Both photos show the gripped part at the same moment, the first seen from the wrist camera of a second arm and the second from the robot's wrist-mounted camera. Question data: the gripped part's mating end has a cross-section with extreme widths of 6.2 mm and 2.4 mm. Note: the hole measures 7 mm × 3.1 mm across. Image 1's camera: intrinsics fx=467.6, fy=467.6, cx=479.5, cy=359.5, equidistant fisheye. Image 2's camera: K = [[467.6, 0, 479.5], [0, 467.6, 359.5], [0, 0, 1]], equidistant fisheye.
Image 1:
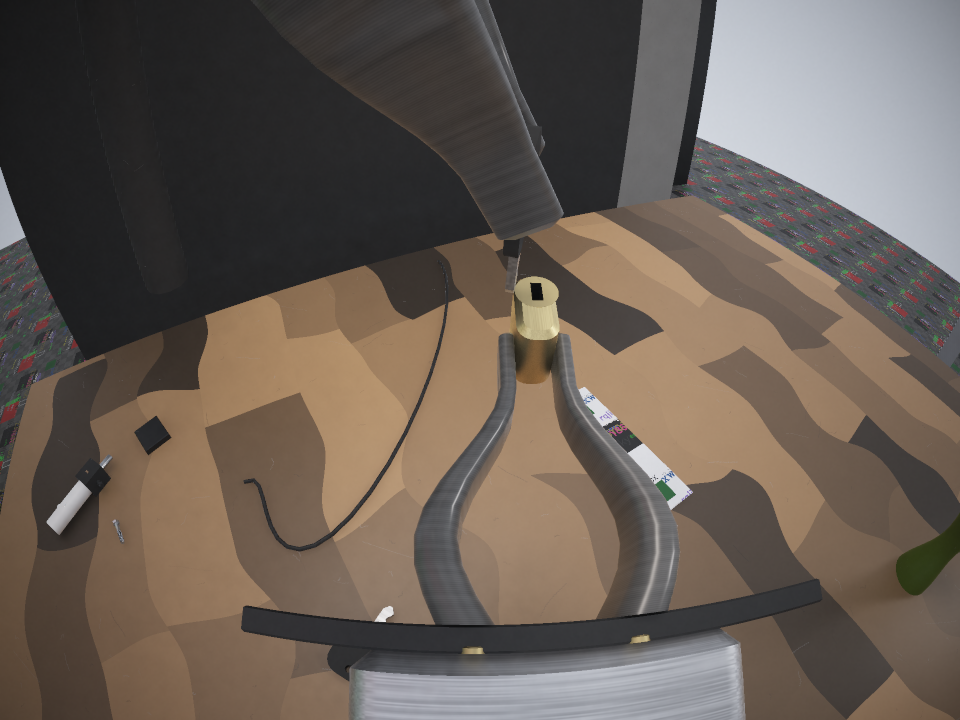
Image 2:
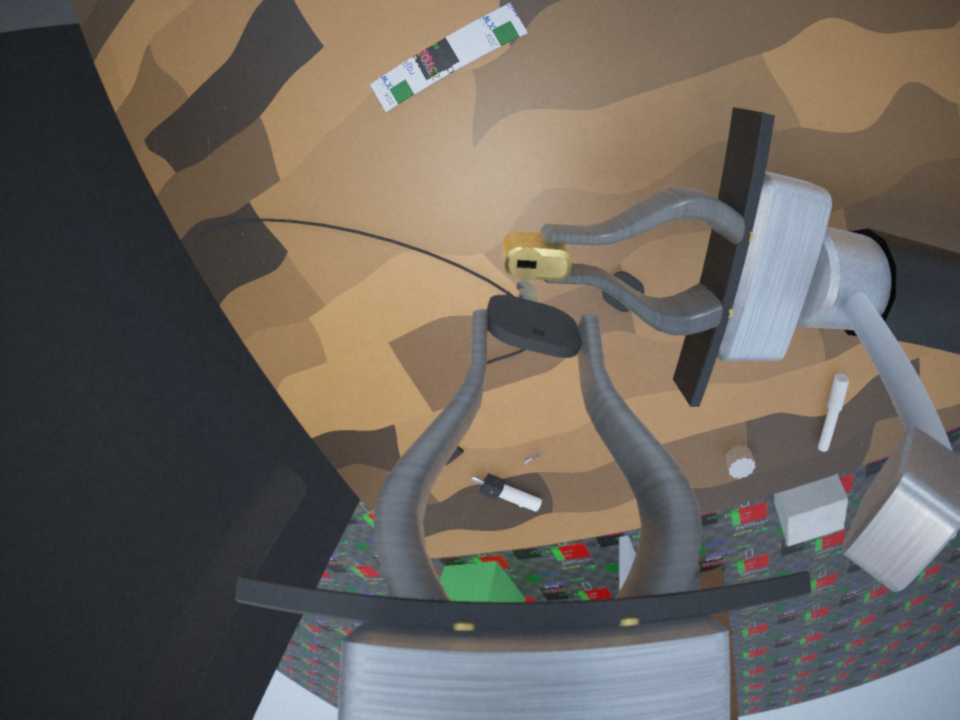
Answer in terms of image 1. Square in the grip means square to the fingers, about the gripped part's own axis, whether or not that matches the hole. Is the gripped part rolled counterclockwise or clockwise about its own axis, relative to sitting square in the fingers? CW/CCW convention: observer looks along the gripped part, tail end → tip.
Clockwise
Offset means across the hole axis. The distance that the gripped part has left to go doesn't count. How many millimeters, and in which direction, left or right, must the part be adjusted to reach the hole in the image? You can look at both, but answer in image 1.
7.3 mm, right
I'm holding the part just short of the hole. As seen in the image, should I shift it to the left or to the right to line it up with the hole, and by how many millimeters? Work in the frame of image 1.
To the right, 7.3 mm
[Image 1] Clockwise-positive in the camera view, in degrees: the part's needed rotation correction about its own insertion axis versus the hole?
-12.7°
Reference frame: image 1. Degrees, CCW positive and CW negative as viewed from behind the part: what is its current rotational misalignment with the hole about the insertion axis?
-12.7°
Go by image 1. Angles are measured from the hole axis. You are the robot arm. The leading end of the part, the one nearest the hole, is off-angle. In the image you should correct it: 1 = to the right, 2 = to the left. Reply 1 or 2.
1
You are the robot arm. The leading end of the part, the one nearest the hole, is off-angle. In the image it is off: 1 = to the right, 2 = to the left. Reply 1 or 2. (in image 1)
2
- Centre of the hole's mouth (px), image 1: (536, 291)
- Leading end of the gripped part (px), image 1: (510, 290)
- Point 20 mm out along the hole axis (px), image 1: (544, 233)
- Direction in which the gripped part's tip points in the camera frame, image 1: [-0.05, 0.61, 0.79]
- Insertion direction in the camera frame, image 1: [-0.01, 0.61, 0.79]
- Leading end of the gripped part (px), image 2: (524, 284)
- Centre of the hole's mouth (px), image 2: (526, 264)
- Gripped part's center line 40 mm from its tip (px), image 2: (536, 336)
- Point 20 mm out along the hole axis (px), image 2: (531, 287)
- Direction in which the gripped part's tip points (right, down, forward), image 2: [0.01, -0.51, 0.86]
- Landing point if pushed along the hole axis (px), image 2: (524, 283)
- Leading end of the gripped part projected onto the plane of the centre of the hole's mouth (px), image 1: (510, 290)
